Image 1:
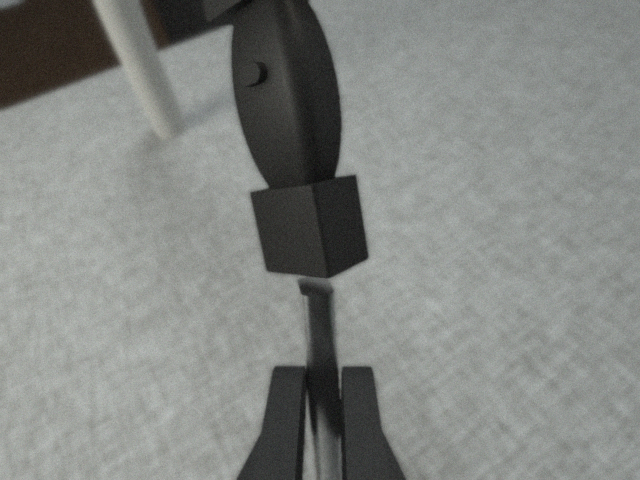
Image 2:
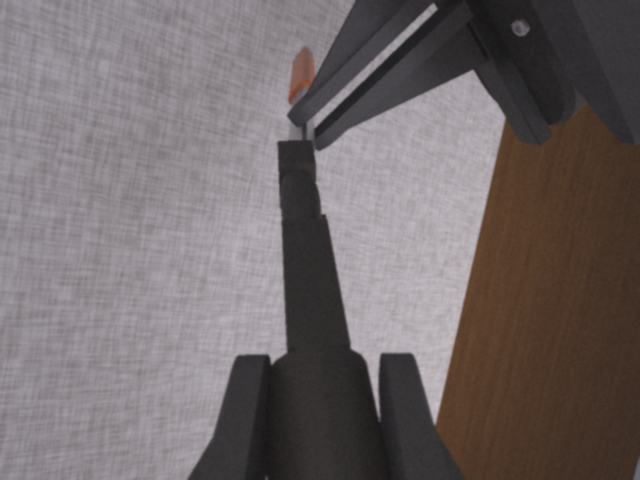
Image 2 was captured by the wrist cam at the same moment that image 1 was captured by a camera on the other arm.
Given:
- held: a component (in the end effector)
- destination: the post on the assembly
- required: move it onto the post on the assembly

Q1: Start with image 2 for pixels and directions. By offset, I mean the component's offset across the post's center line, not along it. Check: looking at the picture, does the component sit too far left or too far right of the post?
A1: Too far left
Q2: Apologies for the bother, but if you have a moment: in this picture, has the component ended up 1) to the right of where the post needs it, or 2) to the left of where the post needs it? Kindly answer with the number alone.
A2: 2
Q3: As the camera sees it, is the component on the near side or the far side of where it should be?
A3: the far side
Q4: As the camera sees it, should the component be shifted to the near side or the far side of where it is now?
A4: the near side
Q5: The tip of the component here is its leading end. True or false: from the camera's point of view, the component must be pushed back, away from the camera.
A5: False
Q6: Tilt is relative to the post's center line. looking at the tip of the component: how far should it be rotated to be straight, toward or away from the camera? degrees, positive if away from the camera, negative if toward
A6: +5°
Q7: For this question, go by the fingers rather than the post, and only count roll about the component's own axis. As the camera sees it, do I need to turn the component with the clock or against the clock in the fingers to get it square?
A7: against
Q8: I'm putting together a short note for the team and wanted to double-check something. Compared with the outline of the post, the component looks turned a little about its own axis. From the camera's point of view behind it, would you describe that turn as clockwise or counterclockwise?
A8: Counterclockwise
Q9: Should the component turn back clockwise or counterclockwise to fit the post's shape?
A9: clockwise
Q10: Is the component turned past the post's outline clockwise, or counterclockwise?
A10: counterclockwise
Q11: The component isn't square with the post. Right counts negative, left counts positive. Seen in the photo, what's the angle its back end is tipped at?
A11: -5°
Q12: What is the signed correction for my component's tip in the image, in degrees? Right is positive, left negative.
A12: 5°
